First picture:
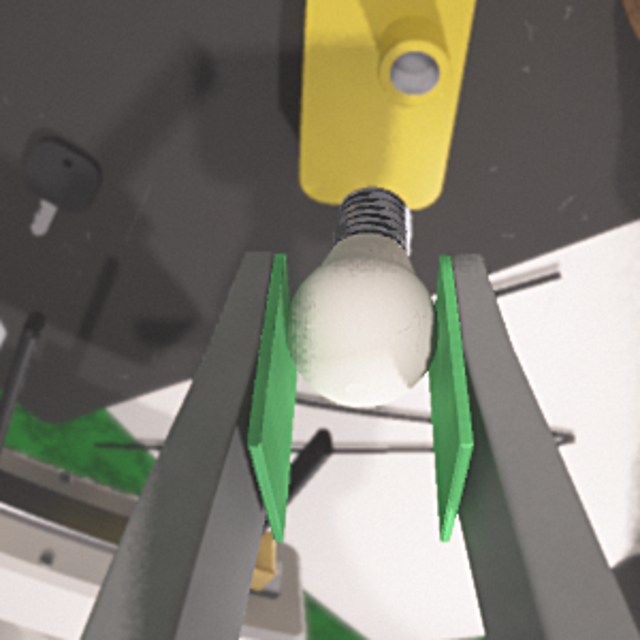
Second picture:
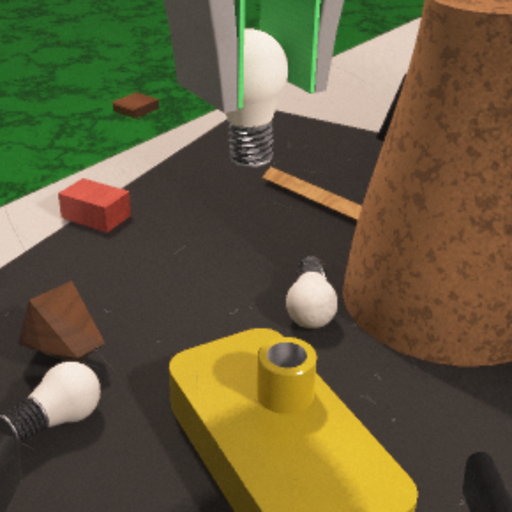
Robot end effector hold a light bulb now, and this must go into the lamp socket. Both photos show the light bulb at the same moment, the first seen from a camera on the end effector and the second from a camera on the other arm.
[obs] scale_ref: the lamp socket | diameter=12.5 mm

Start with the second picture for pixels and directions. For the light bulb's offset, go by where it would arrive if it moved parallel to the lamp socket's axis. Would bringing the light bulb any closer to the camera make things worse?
No

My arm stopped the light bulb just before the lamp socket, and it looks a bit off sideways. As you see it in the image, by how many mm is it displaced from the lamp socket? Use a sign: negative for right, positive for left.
+11.9 mm

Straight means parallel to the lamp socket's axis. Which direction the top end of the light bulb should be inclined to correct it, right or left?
It should be inclined to the right.
